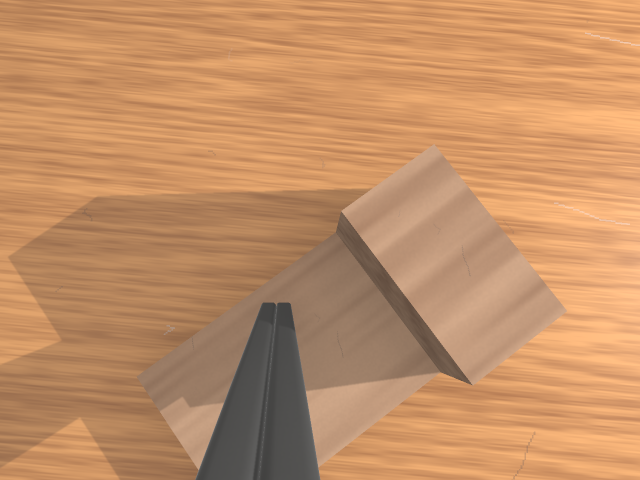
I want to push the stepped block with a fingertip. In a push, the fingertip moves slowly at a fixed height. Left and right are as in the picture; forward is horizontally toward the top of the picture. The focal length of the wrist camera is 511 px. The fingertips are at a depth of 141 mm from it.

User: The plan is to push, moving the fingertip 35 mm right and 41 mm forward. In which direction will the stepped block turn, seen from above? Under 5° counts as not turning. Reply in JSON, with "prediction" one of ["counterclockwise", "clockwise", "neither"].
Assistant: {"prediction": "clockwise"}
